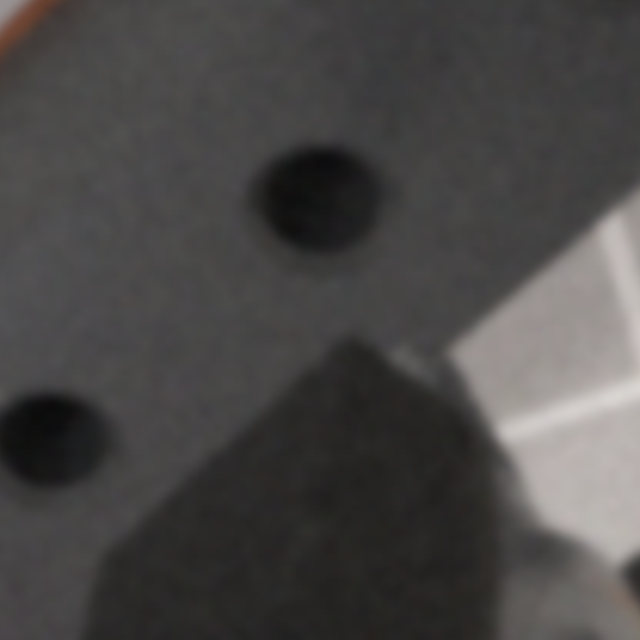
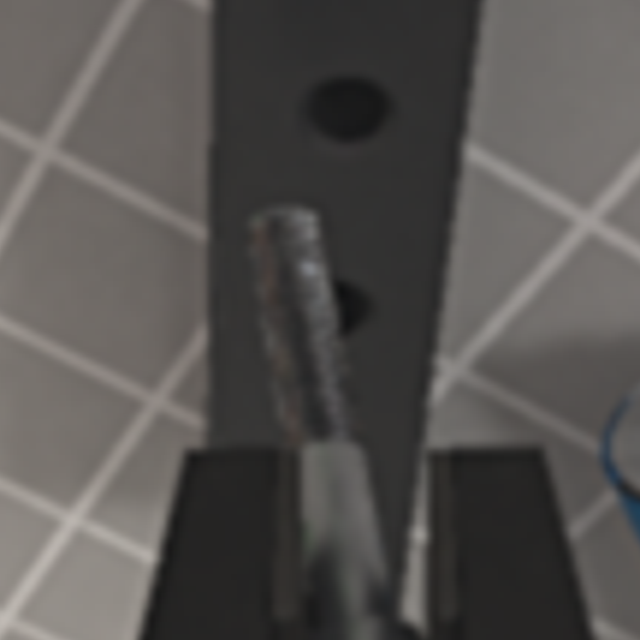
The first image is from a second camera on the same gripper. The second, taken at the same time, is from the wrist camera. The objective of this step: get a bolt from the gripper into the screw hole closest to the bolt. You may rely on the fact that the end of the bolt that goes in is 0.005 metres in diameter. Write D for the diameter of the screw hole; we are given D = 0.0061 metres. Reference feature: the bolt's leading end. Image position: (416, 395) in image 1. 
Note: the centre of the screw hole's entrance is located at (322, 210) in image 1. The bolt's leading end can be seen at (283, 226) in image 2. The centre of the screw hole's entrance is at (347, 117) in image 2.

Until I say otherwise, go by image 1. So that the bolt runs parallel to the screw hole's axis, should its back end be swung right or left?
Left
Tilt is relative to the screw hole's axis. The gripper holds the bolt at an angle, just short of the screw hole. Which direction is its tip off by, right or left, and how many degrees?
Left, 5 degrees
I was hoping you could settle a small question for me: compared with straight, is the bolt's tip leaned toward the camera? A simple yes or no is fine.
No
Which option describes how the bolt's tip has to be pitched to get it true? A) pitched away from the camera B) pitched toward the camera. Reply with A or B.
B
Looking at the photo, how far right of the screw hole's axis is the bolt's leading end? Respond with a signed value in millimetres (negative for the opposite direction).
3.5
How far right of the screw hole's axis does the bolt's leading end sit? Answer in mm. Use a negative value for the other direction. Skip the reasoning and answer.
3.5
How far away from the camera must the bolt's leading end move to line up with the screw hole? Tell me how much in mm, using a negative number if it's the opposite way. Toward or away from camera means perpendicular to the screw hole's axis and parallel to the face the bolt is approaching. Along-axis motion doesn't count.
-2.9
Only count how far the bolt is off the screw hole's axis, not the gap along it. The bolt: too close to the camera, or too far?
Too far
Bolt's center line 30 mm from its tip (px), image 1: (520, 613)
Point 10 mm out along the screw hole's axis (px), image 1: (331, 319)
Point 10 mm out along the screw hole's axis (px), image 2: (347, 196)
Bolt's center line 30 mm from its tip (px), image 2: (354, 616)
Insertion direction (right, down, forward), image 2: [-0.01, -0.74, 0.67]
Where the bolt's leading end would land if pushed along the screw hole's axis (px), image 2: (288, 123)
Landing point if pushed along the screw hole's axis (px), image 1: (398, 253)
